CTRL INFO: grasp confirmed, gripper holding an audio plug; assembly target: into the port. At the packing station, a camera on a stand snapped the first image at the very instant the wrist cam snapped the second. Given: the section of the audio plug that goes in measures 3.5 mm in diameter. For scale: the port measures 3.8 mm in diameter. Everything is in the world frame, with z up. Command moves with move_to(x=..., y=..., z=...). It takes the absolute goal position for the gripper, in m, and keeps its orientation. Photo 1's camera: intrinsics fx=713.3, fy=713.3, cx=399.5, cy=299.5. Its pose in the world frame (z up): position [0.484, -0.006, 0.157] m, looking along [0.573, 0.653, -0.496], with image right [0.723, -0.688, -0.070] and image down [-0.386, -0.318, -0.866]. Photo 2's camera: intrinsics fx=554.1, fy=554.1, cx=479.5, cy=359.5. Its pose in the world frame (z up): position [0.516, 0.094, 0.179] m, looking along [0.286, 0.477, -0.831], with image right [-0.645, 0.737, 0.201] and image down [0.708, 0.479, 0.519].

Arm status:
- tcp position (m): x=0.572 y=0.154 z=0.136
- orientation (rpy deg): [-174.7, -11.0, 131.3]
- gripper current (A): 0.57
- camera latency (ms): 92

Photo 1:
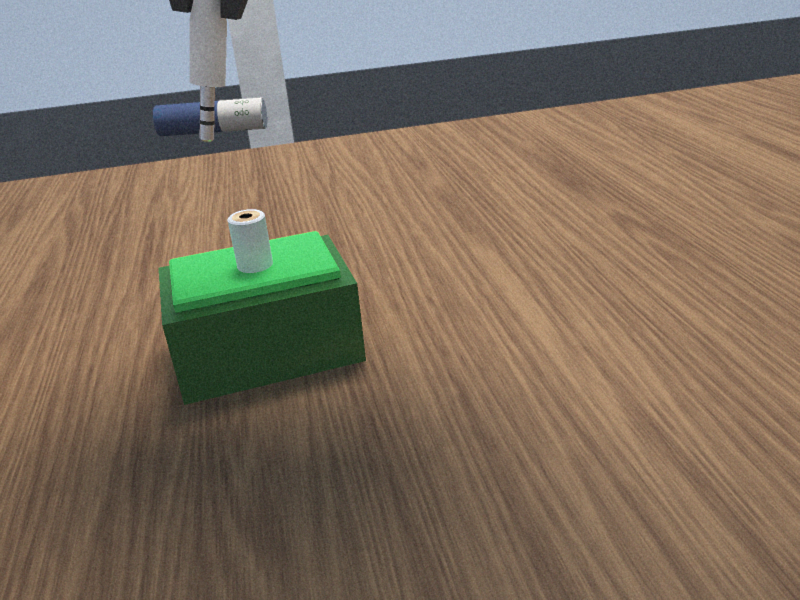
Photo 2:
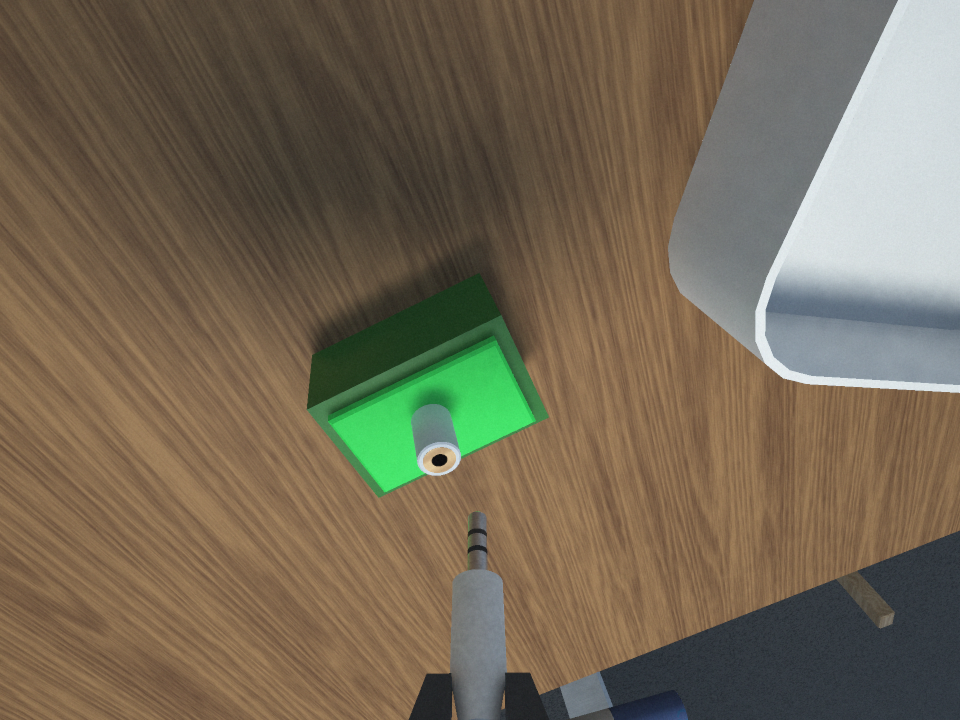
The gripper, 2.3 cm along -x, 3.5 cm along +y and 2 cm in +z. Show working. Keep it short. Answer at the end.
Now at x=0.572 y=0.154 z=0.136
Move by x=-0.023 y=0.035 z=0.020
x: 0.572 - 0.023 = 0.549
y: 0.154 + 0.035 = 0.189
z: 0.136 + 0.020 = 0.156
So: move_to(x=0.549, y=0.189, z=0.156)
